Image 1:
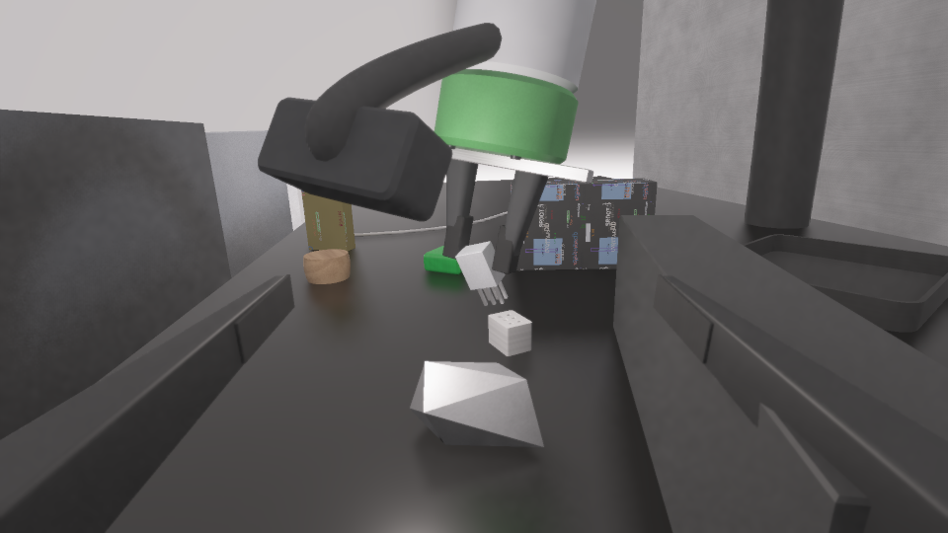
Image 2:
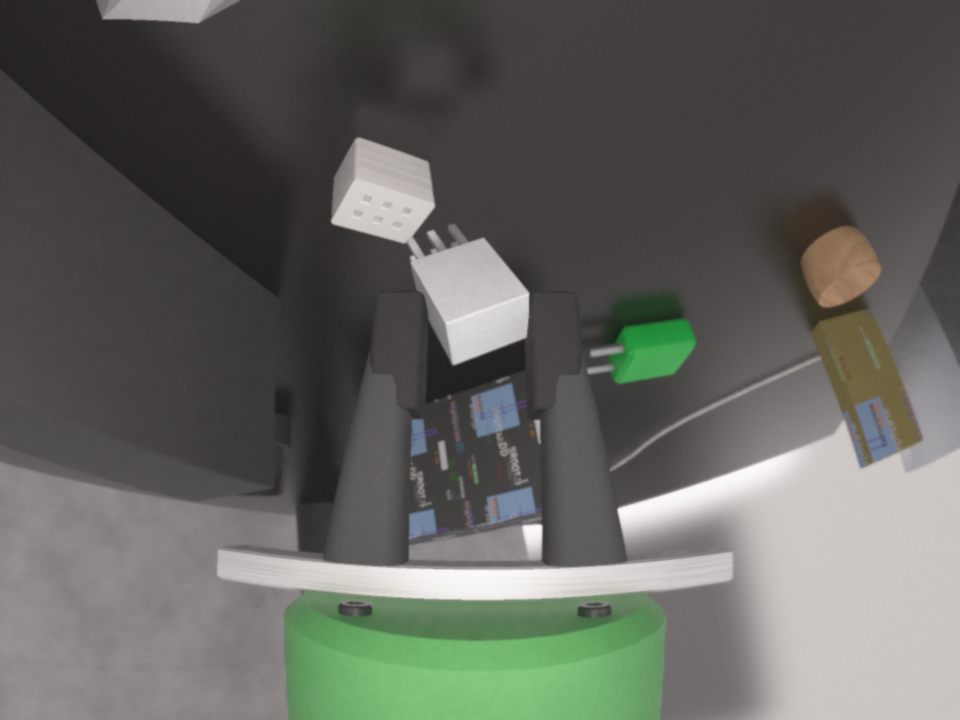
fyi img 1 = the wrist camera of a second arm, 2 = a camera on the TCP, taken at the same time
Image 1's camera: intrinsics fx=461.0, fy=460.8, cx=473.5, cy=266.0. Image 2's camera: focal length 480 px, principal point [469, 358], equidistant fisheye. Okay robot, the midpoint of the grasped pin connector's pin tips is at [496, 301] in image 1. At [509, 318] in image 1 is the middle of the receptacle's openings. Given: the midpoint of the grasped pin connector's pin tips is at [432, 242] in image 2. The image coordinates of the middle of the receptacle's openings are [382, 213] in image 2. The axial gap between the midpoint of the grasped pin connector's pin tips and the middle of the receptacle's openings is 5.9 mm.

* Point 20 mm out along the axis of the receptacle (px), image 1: [509, 281]
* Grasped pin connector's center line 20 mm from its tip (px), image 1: [482, 269]
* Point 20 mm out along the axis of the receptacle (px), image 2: [386, 282]
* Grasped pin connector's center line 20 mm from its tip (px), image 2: [465, 292]
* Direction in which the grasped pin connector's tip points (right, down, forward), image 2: [-0.39, -0.67, 0.64]
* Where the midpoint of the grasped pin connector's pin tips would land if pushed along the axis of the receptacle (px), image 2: [430, 224]
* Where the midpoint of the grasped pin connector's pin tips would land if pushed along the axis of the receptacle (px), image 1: [496, 311]
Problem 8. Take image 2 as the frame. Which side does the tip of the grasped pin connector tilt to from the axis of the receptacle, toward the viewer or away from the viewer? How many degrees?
17 degrees away
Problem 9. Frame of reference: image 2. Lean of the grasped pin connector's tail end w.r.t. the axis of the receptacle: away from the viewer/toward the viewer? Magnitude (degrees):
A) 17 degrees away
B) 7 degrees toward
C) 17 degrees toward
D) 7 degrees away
C
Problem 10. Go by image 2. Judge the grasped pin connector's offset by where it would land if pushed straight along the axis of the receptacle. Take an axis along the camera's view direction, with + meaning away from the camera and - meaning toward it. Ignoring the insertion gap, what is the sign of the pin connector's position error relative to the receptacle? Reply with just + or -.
+
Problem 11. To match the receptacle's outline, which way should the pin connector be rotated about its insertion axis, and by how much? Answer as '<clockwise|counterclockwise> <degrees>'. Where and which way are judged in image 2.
clockwise 35
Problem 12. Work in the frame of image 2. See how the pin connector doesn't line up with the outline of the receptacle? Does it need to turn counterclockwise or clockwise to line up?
clockwise
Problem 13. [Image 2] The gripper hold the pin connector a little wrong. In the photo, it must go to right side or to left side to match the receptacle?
Left side
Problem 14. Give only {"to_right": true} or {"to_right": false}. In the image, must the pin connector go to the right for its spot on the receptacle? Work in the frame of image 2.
{"to_right": false}
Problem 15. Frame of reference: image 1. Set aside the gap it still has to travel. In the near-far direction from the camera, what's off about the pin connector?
It's too far from the camera.
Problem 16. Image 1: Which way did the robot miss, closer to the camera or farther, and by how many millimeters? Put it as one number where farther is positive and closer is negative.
+10.0 mm
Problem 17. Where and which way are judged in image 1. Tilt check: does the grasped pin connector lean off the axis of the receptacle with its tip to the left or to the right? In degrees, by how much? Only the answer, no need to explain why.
21 degrees right
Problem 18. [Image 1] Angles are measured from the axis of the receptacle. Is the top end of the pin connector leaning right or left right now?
Left
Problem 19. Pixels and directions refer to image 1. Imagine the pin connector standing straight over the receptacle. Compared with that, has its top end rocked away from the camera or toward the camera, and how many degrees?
Toward the camera, 8 degrees.
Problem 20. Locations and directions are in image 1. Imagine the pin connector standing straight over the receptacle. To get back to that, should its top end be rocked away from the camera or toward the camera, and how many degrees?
Away from the camera, 8 degrees.
